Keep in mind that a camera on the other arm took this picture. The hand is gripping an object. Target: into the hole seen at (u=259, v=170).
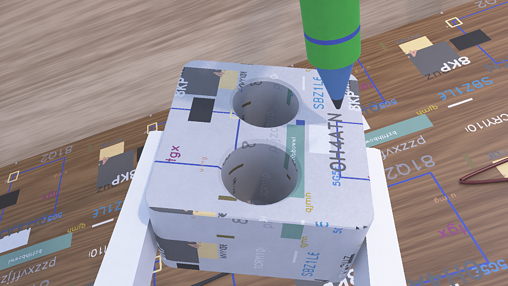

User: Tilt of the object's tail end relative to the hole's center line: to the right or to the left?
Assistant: Left
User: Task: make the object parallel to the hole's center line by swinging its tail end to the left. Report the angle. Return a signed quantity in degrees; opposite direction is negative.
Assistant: -13.9
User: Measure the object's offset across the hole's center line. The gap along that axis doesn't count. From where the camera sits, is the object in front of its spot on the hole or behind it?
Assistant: behind
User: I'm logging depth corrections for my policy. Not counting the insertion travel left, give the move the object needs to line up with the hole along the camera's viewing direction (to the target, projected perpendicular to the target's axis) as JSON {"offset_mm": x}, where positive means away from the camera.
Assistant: {"offset_mm": -22.4}
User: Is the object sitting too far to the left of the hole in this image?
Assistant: No
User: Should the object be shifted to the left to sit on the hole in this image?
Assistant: Yes
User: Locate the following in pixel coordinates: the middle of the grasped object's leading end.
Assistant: (338, 107)
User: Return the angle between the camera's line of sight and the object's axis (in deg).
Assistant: 47.8 degrees
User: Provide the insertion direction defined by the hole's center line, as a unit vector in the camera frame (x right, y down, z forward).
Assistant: [-0.03, 0.66, 0.75]
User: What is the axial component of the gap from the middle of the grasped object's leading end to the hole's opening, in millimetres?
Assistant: 7.0 mm
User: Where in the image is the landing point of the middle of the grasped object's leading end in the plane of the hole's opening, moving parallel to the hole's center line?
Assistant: (333, 124)
